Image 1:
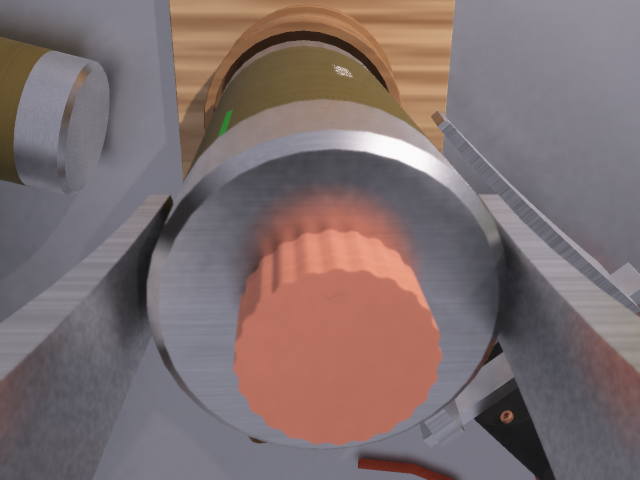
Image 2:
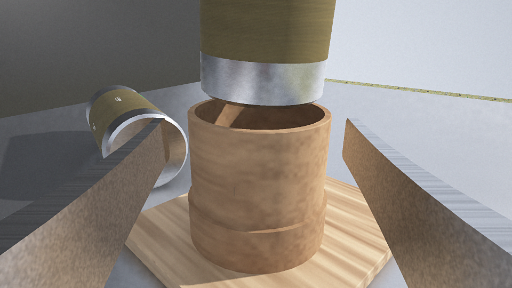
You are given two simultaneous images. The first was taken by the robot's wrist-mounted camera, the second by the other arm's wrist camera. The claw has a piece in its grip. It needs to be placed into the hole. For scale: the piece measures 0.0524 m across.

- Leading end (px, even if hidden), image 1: [303, 129]
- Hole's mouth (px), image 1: [303, 126]
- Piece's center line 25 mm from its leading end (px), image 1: [306, 151]
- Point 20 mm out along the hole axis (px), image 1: [301, 141]
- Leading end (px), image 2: [261, 92]
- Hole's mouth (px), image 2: [259, 109]
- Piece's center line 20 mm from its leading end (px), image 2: [264, 44]
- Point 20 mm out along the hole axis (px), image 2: [260, 63]
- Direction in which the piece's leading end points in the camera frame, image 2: [-0.06, 0.91, 0.41]
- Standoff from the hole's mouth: 7.8 mm
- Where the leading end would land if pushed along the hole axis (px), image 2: [260, 109]
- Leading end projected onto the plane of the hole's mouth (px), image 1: [304, 124]
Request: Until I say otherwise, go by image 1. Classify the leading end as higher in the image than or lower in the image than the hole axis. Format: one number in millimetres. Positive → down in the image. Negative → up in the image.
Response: -0.7
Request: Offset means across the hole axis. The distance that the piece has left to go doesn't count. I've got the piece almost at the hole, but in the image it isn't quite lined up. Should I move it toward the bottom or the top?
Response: bottom
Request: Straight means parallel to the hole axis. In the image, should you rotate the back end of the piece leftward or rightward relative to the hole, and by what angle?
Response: Leftward, 4°
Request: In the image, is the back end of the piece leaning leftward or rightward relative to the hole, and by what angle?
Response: Rightward, 4°
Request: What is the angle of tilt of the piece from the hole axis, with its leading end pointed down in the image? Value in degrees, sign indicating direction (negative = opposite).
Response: -1
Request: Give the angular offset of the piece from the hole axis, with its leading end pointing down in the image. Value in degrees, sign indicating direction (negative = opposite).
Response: -1
